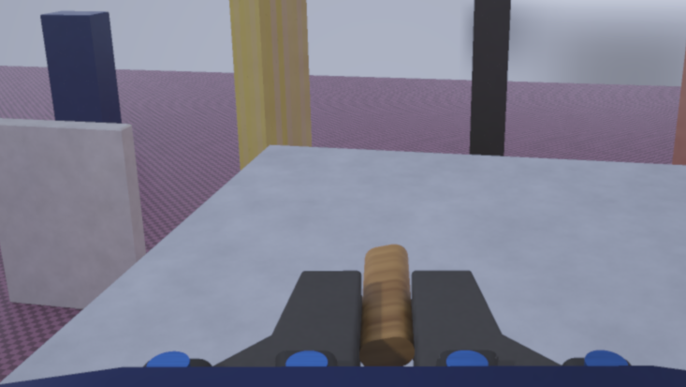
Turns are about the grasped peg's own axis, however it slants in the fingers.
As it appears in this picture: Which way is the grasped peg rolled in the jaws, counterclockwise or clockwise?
counterclockwise

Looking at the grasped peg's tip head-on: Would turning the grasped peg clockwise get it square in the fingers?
no

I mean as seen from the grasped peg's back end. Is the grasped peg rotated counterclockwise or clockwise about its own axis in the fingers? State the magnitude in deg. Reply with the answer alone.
counterclockwise, 11.2 degrees

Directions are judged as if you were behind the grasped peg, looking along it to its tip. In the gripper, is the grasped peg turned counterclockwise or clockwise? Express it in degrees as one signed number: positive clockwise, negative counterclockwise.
-11.2
